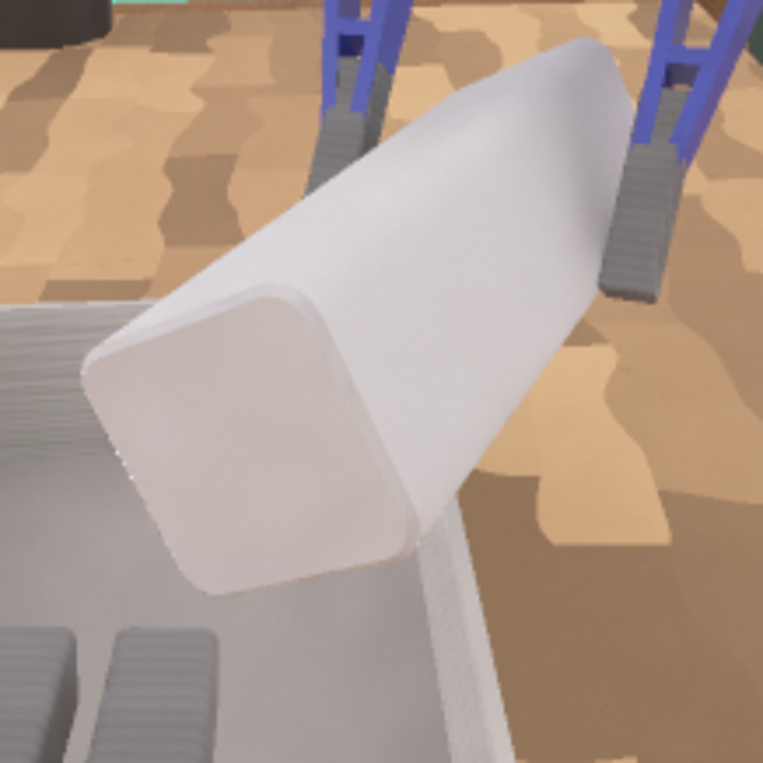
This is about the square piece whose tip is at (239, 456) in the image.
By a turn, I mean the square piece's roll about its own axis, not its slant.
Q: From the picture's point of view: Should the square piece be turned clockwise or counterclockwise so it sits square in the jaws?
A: clockwise
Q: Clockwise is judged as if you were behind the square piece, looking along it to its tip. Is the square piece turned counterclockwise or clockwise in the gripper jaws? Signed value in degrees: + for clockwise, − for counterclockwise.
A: 28
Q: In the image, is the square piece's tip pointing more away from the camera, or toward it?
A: toward
